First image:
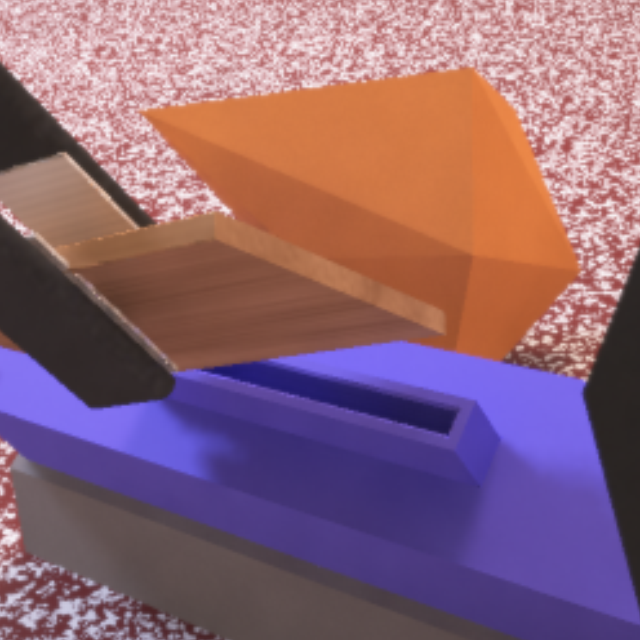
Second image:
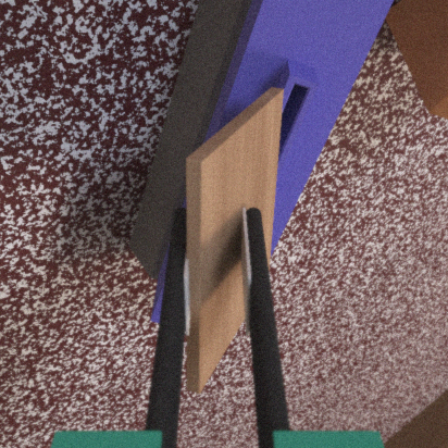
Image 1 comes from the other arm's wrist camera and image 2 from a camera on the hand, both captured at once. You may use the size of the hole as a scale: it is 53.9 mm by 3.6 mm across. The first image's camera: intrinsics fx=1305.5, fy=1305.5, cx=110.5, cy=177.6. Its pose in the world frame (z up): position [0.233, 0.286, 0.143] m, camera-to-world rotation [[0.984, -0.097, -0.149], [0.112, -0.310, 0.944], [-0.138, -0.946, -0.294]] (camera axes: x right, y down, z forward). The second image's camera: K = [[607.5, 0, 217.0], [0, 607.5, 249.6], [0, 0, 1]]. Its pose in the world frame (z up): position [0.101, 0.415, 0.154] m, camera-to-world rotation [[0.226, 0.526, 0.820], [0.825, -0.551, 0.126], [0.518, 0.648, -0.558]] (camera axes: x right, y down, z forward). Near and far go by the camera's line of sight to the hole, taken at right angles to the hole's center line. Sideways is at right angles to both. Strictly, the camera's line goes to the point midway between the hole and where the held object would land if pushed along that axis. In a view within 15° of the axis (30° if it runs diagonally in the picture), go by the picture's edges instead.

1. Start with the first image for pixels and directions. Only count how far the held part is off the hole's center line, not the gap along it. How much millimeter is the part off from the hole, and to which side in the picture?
2 mm to the right

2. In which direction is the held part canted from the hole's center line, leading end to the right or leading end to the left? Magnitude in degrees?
18.4 degrees right

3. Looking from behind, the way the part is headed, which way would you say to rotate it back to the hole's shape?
Clockwise.

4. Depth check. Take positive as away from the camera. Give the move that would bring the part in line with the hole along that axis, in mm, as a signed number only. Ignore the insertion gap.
-1

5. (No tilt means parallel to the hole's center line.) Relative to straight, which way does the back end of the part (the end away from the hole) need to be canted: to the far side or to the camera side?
Far side

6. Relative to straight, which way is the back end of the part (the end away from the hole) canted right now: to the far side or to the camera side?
Camera side
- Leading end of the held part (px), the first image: [270, 348]
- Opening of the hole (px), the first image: [280, 378]
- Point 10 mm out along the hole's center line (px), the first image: [249, 342]
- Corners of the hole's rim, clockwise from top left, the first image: [144, 333], [456, 410], [446, 434], [134, 352]
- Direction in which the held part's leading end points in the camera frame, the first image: [0.64, 0.28, 0.71]
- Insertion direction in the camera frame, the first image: [0.50, 0.60, 0.63]
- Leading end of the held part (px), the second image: [270, 190]
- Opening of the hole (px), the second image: [262, 178]
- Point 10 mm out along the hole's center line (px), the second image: [263, 199]
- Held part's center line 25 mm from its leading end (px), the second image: [237, 232]
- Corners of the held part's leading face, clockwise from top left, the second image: [271, 86], [284, 88], [269, 277], [258, 275]
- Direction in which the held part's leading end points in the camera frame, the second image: [0.37, -0.46, 0.81]
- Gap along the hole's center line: 5 mm
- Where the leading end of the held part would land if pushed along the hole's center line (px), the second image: [269, 180]
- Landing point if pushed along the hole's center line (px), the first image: [285, 366]
